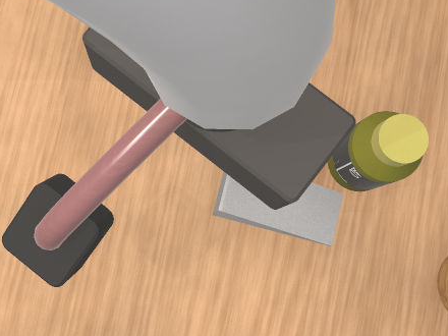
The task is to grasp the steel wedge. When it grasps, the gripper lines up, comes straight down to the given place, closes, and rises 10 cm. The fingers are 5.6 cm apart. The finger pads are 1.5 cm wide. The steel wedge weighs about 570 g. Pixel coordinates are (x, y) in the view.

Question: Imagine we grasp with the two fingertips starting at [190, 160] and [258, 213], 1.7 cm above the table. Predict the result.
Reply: A finger hits the steel wedge on the way in.
